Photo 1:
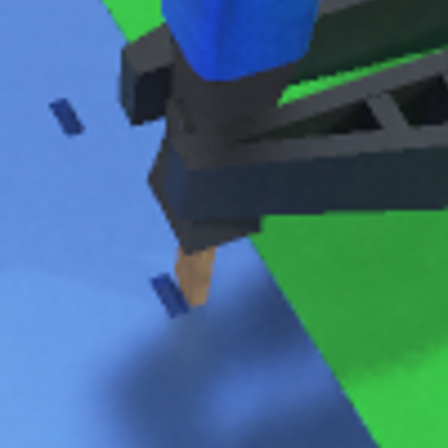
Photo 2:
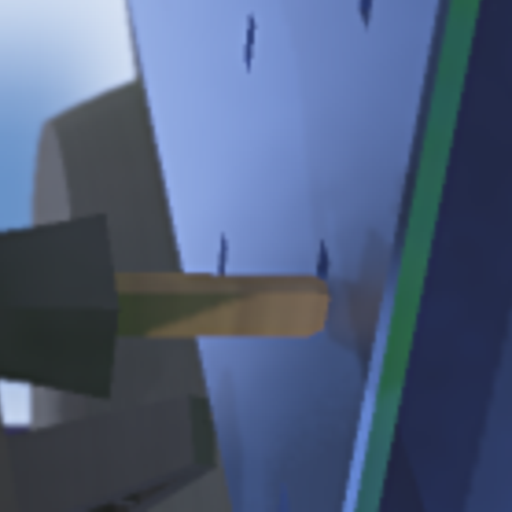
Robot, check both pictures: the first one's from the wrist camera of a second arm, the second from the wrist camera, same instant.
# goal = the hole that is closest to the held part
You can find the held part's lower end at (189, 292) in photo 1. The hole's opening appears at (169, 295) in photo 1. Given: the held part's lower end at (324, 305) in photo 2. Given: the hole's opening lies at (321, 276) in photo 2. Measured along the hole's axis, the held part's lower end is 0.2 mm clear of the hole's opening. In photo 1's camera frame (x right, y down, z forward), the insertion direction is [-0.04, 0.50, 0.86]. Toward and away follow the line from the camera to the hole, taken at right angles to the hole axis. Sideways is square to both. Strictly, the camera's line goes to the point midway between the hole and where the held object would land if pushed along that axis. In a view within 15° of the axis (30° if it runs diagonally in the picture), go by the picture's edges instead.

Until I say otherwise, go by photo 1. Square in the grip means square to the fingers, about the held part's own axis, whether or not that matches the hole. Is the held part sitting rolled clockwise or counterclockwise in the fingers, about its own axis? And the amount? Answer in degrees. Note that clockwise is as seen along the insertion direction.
Hard to tell from this view: somewhere between 12° clockwise and 16° counterclockwise. A closer look or another angle would help.

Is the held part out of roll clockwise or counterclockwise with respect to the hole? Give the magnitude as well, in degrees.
Unclear from this view: somewhere between 16° clockwise and 12° counterclockwise. A closer look or another angle would help.

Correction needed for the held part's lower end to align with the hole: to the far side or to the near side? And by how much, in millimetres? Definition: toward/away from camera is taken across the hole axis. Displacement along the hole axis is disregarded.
Near side, 0.5 mm
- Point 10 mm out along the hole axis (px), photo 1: (179, 224)
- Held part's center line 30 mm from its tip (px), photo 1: (231, 43)
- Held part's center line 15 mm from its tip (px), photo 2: (55, 305)
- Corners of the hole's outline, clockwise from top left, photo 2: (321, 236), (329, 261), (320, 315), (313, 290)
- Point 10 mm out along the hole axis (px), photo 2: (144, 276)
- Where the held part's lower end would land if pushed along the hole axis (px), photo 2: (327, 305)
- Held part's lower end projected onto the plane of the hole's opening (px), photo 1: (189, 293)
